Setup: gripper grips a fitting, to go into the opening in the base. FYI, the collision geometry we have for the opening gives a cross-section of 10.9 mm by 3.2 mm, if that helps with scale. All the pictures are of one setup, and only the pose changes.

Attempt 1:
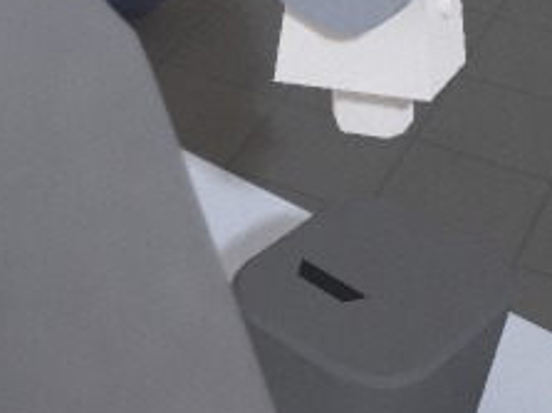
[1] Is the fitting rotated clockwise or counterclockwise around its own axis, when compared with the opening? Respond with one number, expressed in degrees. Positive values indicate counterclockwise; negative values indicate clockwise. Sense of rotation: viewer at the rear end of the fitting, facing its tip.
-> 15
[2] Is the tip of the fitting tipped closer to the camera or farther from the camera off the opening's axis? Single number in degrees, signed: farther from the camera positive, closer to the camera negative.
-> -10
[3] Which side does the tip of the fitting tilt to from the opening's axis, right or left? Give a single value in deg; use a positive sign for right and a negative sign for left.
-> 8
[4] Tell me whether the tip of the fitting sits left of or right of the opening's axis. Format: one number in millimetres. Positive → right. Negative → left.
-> 1
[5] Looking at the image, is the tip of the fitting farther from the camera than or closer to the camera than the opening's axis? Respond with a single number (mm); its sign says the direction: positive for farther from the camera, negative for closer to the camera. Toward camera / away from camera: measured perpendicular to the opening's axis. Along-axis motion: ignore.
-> -1
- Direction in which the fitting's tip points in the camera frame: [0.08, 0.87, 0.49]
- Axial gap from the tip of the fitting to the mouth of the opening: 25 mm

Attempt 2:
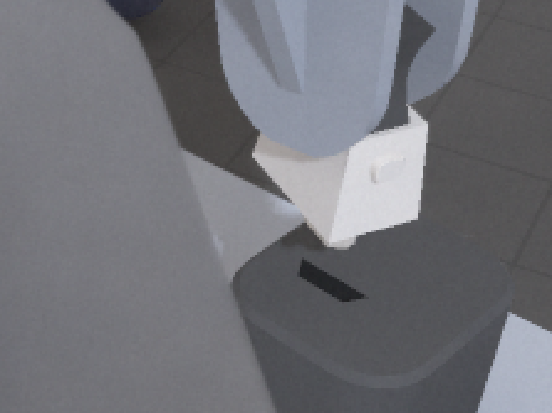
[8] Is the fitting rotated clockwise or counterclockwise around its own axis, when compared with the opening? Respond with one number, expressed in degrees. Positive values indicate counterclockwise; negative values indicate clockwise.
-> -20
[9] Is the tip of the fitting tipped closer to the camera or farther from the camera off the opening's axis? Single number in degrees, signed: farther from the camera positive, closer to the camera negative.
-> 1
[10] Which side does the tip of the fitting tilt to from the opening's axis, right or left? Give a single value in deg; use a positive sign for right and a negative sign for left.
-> -2
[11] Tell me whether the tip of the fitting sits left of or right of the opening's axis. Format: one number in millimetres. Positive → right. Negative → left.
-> -2
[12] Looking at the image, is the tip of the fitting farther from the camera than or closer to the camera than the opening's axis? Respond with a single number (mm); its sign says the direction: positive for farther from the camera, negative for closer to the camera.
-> 1
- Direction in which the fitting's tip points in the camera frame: [-0.04, 0.73, 0.69]
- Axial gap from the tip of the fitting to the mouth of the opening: 7 mm

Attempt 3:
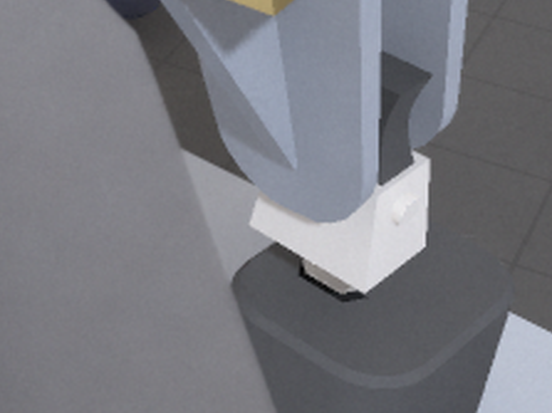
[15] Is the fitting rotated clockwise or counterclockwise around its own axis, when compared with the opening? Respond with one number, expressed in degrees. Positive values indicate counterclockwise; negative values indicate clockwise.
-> 0
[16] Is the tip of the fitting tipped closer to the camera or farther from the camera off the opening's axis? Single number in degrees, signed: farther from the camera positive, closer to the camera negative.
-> 0
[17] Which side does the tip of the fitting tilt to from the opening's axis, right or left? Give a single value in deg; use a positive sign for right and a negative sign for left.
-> 0
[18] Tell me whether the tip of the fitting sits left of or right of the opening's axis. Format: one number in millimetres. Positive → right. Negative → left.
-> 0
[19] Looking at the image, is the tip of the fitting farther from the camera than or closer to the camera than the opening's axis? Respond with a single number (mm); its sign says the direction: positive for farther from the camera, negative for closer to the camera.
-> 0
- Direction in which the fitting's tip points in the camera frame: [0.00, 0.74, 0.67]
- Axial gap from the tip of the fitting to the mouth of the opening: 1 mm

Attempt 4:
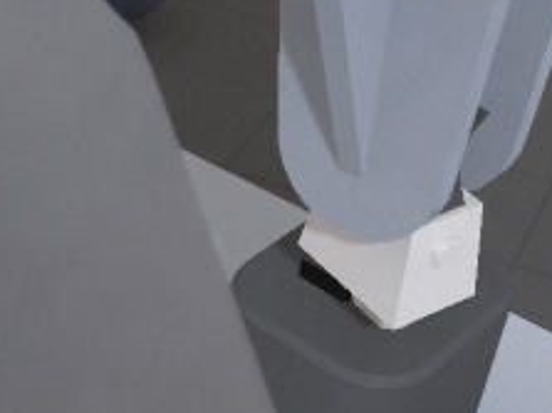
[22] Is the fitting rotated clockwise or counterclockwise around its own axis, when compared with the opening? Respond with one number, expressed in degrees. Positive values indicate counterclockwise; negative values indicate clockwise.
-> -14
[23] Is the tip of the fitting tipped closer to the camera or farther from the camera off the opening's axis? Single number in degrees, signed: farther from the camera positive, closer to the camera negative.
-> 0
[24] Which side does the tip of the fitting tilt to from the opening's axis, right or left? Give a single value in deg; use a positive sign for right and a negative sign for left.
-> 0
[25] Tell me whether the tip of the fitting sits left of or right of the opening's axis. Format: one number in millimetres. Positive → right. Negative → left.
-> 7
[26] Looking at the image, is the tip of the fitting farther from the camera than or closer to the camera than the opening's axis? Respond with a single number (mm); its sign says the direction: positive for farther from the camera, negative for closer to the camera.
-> -4
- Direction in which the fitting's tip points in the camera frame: [-0.01, 0.75, 0.66]
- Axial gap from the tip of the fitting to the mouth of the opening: 0 mm

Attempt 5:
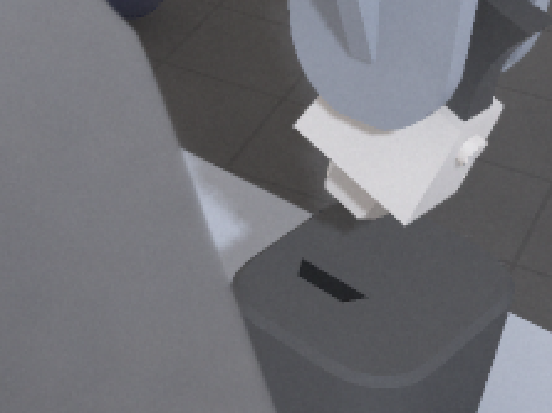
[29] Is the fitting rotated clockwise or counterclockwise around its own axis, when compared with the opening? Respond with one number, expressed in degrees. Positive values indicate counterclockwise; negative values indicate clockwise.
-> 2
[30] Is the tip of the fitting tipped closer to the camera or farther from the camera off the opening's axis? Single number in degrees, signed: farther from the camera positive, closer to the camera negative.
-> 0
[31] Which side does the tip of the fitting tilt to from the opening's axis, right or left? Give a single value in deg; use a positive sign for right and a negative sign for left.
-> -20
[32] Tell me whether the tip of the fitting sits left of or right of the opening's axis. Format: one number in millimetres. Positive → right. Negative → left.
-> 0
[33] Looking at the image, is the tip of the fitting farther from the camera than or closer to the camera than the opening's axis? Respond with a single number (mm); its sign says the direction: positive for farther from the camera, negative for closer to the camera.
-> 2
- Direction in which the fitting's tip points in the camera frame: [-0.33, 0.64, 0.70]
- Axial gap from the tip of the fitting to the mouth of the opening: 12 mm

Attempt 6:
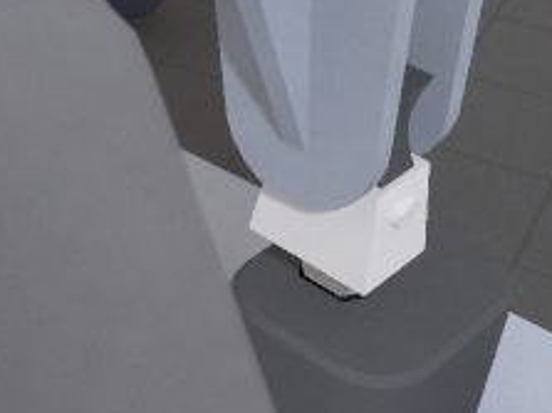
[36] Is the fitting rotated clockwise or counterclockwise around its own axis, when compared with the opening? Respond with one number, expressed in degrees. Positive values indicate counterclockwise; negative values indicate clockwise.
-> 0
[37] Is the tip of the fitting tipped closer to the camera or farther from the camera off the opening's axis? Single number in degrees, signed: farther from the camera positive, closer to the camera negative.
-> 0
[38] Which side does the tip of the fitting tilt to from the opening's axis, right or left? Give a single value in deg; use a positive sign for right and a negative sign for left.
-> 0
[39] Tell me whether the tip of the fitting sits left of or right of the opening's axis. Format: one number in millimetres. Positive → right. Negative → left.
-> 0
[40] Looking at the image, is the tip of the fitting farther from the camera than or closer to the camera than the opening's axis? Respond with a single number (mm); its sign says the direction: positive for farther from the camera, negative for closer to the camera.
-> 0
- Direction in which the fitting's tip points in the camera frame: [-0.01, 0.75, 0.67]
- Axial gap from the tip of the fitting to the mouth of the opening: 0 mm

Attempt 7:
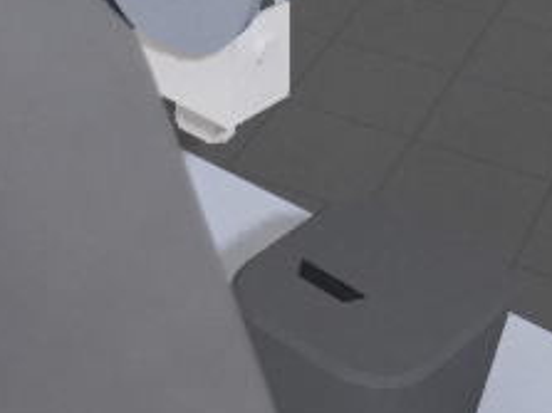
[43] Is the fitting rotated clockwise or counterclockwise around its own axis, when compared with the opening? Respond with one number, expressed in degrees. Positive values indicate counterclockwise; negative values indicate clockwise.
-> 2
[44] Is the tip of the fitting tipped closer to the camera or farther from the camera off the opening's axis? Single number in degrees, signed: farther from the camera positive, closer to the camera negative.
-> -3
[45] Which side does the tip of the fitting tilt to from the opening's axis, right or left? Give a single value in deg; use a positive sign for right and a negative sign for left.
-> -2
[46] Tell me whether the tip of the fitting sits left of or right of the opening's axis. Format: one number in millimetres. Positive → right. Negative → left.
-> -20
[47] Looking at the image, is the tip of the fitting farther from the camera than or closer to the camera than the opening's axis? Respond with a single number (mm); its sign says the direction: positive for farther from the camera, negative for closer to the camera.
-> 15
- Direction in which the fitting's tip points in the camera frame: [-0.05, 0.78, 0.63]
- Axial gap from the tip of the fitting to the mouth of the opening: 11 mm
